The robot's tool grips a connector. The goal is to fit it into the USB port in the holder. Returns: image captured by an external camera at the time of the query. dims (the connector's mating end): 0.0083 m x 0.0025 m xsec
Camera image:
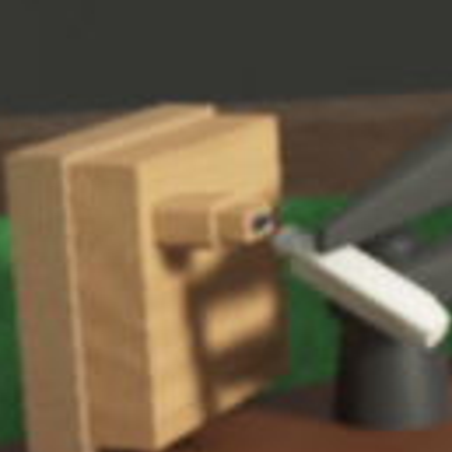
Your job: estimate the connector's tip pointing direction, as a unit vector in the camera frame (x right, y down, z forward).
[-0.82, -0.50, 0.26]

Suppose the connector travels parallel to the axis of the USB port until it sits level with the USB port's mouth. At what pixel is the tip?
(260, 233)

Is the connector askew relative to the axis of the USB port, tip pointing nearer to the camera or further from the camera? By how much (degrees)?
0°

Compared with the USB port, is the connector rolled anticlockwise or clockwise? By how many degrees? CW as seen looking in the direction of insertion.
Unclear from this view: probably between 12° anticlockwise and 57° anticlockwise. I'd look again from closer, or from another side.

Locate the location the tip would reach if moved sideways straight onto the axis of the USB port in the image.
(279, 223)

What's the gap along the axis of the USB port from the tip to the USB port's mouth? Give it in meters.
0.0048 m

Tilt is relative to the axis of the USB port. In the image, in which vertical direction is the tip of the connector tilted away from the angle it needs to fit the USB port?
Up

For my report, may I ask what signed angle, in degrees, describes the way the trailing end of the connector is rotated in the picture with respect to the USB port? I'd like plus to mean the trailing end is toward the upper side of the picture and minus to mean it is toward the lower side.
-28°

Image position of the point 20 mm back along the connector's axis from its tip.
(351, 279)

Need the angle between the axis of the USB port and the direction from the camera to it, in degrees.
65

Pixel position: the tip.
(279, 234)

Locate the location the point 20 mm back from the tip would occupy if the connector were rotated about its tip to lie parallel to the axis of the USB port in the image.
(362, 236)
